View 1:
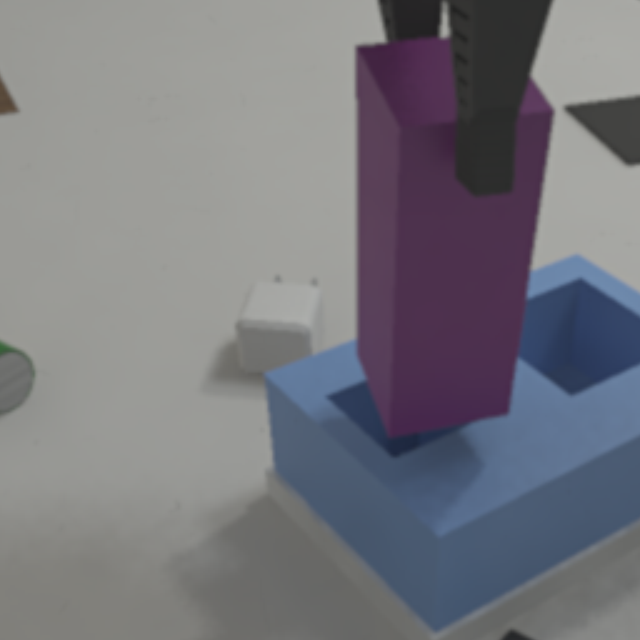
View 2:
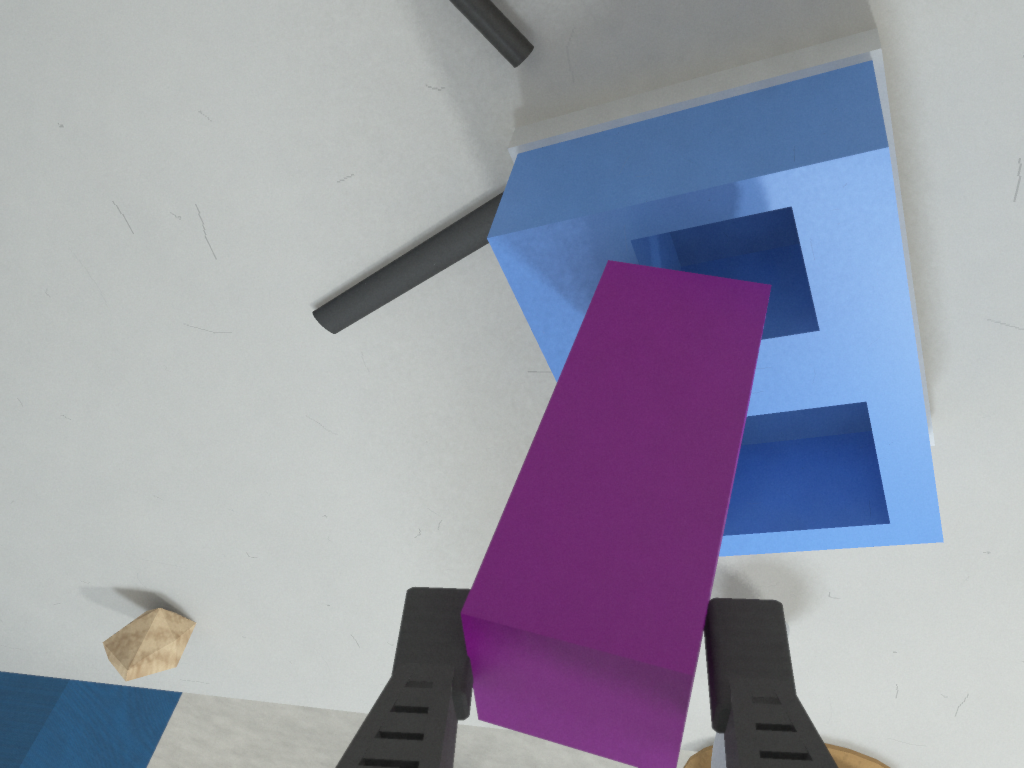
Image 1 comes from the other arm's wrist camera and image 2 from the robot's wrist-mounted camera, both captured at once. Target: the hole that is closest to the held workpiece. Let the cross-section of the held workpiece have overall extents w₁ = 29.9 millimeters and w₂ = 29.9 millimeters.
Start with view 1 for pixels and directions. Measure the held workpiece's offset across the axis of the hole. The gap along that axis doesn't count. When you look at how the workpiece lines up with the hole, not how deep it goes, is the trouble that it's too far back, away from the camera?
No

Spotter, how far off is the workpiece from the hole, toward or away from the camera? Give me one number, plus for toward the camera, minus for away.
+6.5 mm

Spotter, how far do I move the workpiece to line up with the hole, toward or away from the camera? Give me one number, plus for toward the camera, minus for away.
-6.5 mm

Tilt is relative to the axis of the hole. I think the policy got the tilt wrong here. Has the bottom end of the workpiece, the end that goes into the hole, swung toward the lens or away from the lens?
away

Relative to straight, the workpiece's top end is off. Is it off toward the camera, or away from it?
toward

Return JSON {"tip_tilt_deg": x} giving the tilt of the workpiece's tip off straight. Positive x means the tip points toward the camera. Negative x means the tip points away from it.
{"tip_tilt_deg": -7}

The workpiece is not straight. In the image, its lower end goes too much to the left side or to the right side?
left

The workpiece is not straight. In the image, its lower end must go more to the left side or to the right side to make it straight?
right

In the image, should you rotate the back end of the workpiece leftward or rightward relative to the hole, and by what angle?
Leftward, 2°

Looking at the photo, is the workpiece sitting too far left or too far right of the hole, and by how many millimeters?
Too far right, 5.7 mm

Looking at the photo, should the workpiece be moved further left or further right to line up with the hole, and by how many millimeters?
Further left, 5.7 mm

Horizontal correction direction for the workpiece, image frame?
left

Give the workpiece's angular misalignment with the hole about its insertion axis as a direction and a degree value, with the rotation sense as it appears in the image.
clockwise 19 deg

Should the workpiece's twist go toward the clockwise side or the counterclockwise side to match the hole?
counterclockwise
